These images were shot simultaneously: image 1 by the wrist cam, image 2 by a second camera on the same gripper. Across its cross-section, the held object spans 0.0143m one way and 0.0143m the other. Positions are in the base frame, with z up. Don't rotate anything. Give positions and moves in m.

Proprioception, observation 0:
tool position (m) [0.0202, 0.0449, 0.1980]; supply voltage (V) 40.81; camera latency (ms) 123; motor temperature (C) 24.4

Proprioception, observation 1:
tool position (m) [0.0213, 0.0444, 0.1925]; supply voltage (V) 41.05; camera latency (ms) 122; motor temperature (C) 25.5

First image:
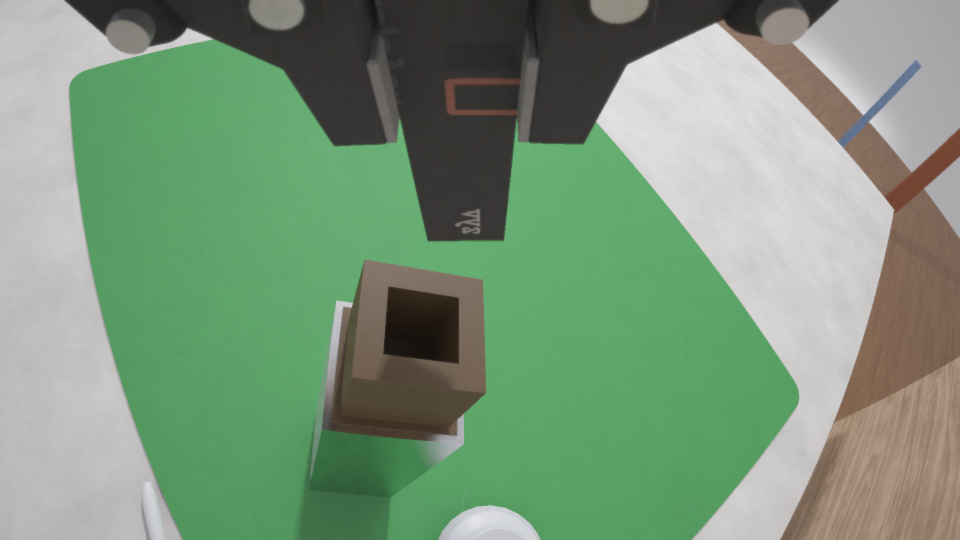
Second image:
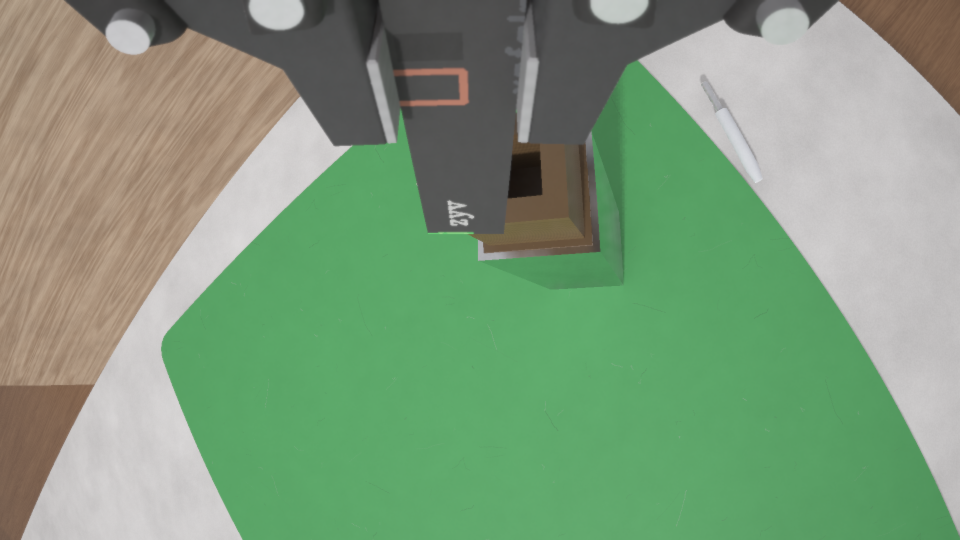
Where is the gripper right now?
[0.0213, 0.0444, 0.1925]
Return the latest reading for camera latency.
122 ms
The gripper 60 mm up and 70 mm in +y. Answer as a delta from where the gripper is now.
[0.0000, 0.0700, 0.0600]
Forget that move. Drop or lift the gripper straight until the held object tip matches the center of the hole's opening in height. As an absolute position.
[0.0213, 0.0444, 0.1697]
